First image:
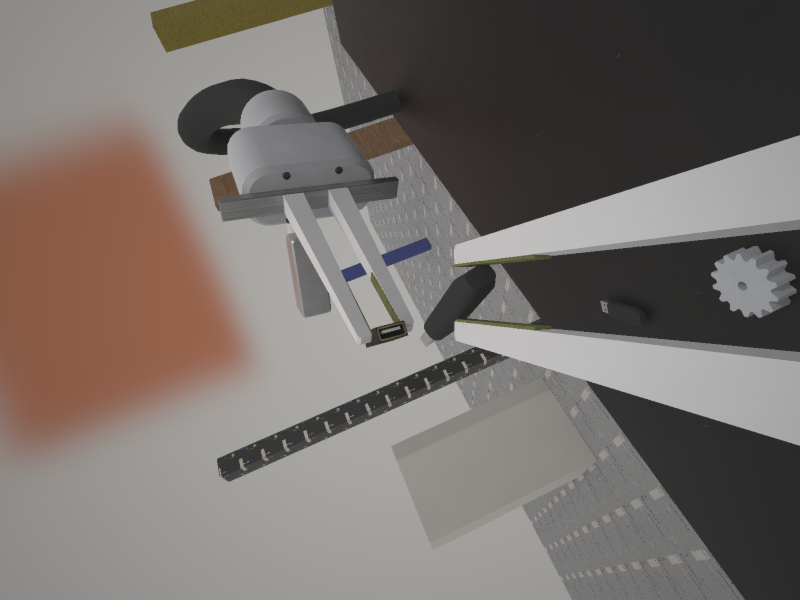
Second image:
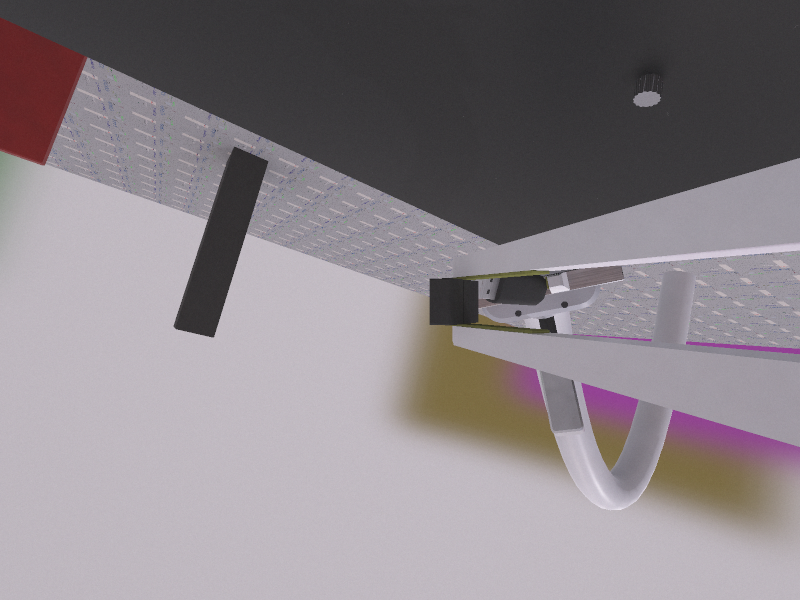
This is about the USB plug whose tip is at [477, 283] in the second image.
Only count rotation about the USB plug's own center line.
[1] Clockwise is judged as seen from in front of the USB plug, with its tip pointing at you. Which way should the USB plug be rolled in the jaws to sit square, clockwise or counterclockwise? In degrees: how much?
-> counterclockwise, 31 degrees

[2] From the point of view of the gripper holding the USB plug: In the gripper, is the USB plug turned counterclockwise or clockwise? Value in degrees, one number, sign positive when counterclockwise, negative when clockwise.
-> 31

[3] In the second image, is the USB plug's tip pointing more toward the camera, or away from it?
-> toward

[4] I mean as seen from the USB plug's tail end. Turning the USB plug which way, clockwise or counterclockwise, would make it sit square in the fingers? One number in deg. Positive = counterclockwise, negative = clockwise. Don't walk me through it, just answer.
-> -31
